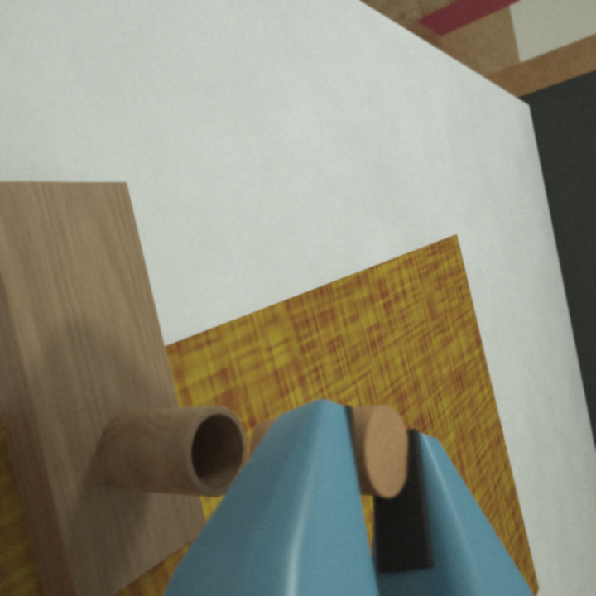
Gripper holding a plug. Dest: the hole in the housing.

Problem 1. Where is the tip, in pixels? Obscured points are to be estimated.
[269, 449]

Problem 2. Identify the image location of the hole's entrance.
[218, 450]

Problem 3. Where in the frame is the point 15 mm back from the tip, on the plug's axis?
[332, 449]

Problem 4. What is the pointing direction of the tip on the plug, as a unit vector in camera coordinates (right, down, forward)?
[-0.79, 0.15, 0.59]

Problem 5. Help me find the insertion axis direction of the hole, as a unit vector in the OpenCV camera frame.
[-0.79, 0.15, 0.59]

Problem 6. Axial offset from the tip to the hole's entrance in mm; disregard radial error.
11 mm

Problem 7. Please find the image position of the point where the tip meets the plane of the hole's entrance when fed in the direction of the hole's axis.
[228, 449]

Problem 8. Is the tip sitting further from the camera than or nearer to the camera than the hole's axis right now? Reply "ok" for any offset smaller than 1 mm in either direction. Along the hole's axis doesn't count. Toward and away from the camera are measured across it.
Further

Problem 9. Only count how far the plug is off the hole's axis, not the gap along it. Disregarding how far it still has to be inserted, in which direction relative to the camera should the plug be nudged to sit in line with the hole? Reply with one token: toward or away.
toward
